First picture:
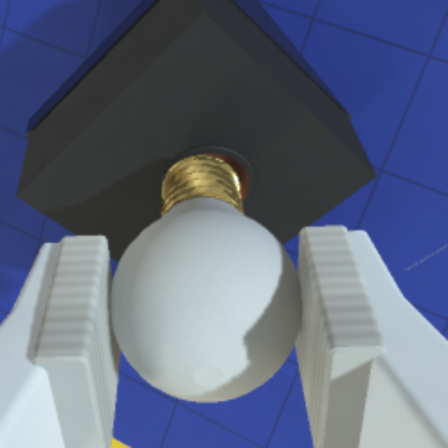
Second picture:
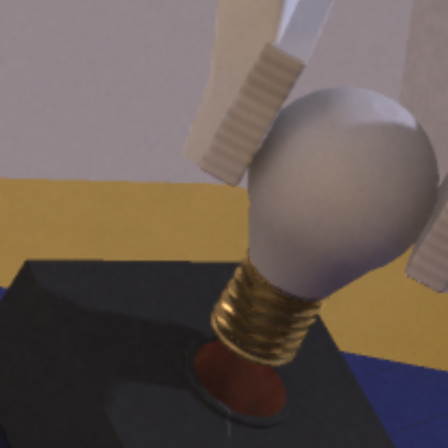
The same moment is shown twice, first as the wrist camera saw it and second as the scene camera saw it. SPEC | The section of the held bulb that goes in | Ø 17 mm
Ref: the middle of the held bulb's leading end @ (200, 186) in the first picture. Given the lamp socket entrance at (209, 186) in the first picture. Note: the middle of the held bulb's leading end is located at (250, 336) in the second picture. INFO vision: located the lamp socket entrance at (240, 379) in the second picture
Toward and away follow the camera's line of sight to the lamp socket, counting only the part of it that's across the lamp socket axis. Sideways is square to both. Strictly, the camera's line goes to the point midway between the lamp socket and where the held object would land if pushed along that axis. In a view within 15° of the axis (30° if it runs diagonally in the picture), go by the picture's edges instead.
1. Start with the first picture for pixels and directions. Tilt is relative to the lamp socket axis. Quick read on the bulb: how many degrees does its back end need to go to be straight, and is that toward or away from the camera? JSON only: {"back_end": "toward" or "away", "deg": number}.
{"back_end": "away", "deg": 4}
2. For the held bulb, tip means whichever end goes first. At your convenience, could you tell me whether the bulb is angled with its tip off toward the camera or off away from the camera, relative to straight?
Away
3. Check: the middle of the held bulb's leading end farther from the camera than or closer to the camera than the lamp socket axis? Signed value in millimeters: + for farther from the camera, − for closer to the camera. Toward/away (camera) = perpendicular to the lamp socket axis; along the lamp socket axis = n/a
-5
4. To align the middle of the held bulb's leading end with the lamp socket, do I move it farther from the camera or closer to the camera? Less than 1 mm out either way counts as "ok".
Farther
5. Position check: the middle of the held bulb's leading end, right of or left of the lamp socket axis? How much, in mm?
2 mm left
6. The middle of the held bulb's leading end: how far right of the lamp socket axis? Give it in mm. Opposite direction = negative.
-2
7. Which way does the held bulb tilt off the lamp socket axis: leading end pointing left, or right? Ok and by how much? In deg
3 degrees right
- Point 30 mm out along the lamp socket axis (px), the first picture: (222, 279)
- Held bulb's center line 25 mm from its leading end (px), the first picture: (203, 259)
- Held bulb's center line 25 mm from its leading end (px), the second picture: (312, 232)
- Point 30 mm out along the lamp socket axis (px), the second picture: (319, 265)
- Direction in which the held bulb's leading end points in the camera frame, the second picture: [-0.33, 0.73, 0.60]
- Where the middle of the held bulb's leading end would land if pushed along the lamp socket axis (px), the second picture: (235, 358)
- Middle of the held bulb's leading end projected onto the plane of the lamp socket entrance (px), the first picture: (198, 170)
